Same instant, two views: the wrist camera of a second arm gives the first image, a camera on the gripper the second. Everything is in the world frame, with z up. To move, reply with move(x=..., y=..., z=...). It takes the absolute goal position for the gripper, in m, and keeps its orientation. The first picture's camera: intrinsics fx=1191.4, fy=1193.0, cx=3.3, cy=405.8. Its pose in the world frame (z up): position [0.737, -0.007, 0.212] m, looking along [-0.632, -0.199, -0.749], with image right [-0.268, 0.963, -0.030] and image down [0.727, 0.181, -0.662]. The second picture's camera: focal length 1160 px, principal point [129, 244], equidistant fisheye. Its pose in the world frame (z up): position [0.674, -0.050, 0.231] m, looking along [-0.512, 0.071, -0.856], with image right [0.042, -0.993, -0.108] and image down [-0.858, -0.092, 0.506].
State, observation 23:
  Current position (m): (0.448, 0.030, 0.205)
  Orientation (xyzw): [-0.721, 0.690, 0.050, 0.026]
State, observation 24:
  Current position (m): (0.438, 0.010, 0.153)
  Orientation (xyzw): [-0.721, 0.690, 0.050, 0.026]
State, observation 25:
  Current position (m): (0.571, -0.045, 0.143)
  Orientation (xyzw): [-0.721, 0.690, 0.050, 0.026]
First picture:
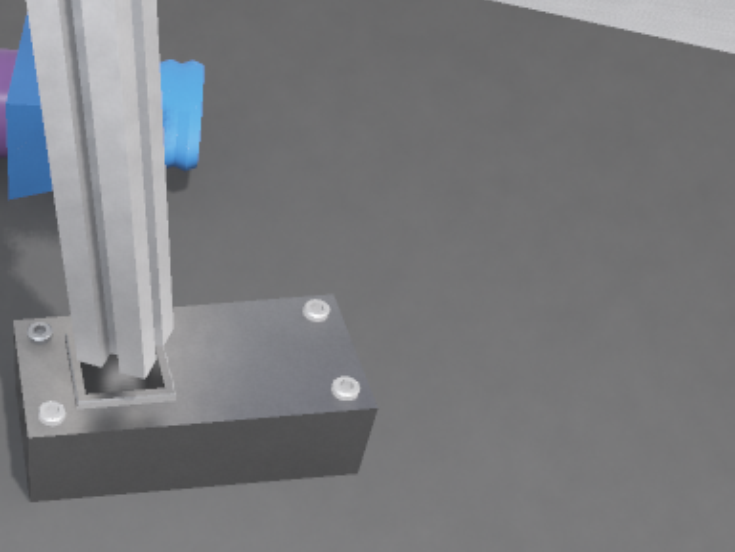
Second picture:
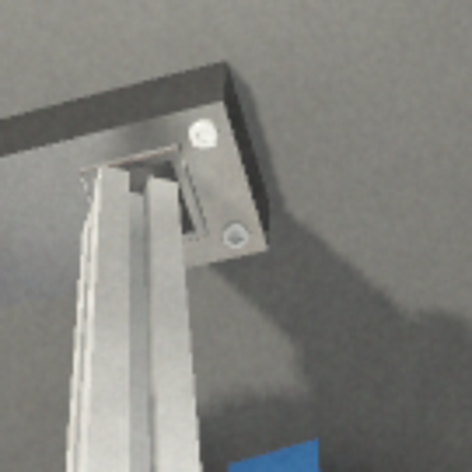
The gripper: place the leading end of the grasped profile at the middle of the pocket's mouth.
move(x=0.565, y=-0.047, z=0.132)

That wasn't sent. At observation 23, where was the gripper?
(0.448, 0.030, 0.205)
